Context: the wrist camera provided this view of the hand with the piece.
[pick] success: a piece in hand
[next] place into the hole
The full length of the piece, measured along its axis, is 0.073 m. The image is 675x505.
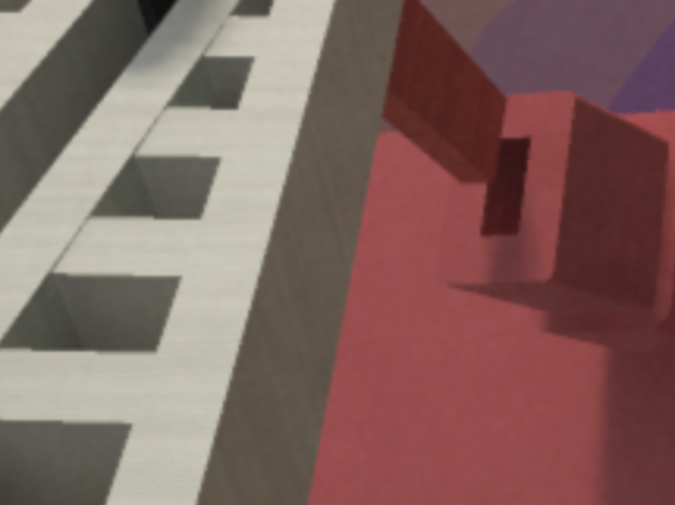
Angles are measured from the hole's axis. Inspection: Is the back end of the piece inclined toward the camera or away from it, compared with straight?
The back end is inclined 17° toward the camera.
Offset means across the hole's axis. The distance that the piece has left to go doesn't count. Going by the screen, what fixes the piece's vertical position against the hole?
Bring it lower
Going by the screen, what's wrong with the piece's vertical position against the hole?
It's high
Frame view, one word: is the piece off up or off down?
up
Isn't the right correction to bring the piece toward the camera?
Yes
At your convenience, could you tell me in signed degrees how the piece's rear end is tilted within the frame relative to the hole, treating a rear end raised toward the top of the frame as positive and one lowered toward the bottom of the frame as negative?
+7°
